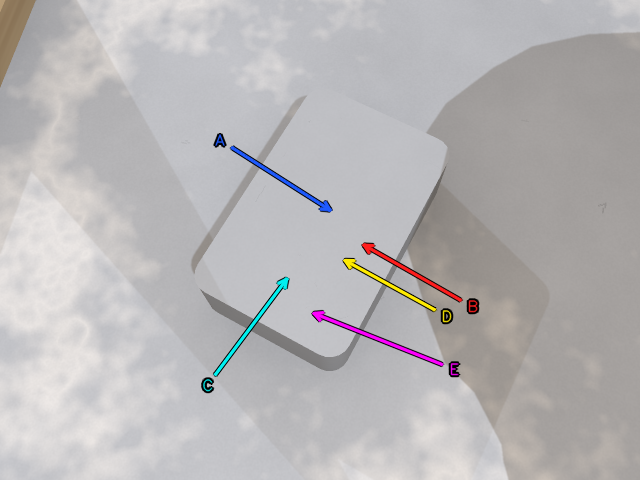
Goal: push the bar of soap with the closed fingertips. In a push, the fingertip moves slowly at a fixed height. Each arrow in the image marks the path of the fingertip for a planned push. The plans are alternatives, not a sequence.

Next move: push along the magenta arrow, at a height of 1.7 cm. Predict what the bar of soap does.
It slides, and turns clockwise by about 20° (seen from above).

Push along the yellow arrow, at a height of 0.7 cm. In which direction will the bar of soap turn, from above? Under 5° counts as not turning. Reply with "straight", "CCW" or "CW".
CW

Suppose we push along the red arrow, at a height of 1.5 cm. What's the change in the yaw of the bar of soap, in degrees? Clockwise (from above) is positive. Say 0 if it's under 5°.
0

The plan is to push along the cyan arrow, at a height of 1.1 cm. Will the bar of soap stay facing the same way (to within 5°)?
Yes
